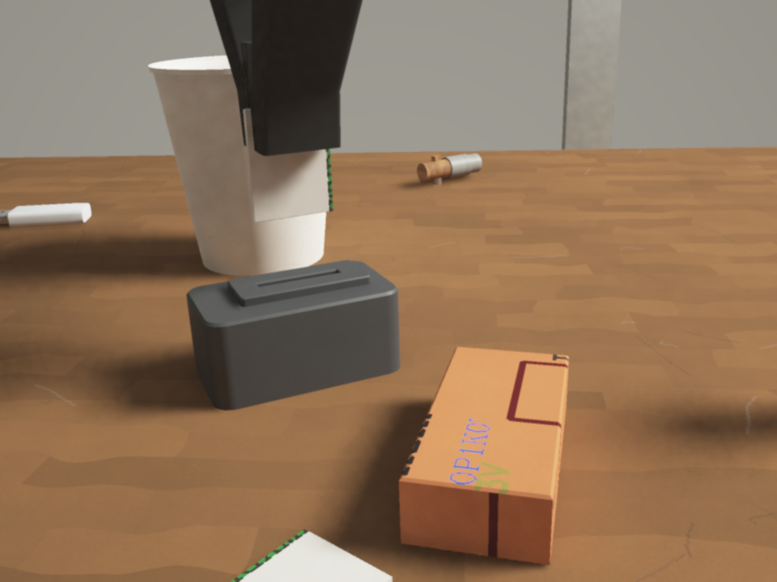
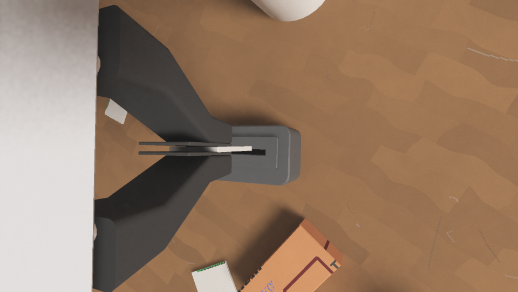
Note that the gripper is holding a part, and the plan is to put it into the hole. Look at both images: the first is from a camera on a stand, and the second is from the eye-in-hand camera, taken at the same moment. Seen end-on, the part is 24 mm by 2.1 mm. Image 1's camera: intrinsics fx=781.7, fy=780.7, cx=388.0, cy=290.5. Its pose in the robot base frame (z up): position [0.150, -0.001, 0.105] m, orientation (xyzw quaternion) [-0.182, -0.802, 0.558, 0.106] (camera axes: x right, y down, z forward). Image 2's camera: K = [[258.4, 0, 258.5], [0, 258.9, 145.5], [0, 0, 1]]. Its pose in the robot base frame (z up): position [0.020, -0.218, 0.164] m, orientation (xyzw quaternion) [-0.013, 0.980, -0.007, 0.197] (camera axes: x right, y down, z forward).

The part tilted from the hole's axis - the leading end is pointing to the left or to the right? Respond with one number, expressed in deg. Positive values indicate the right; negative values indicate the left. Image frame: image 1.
-0.3
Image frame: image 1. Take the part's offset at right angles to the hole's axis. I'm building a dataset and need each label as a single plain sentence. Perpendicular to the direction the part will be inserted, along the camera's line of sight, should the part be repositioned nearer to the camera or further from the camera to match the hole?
It should be repositioned nearer to the camera.
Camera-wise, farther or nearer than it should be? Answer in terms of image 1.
Farther
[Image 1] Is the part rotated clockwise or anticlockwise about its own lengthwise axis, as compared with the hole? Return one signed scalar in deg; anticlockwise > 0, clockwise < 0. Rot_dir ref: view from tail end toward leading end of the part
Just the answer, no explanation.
1.0
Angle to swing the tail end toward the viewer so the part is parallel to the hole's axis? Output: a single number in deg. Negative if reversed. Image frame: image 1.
-1.3
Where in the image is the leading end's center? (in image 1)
(293, 216)
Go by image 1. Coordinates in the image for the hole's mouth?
(298, 277)
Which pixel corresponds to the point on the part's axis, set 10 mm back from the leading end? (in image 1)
(291, 182)
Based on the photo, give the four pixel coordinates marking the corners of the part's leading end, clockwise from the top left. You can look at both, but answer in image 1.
(253, 221), (330, 209), (333, 211), (255, 222)
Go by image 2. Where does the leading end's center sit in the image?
(230, 148)
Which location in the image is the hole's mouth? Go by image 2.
(245, 151)
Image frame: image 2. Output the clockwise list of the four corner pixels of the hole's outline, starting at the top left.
(226, 148), (265, 149), (264, 155), (226, 153)
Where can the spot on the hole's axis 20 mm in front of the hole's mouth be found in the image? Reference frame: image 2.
(228, 151)
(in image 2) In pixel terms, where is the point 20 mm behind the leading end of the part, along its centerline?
(209, 148)
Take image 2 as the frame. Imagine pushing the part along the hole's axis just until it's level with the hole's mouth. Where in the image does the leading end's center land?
(246, 148)
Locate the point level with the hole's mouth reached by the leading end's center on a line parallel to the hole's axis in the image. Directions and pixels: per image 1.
(298, 275)
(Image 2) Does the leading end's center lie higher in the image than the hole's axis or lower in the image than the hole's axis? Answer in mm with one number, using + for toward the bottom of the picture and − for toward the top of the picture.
-1.8
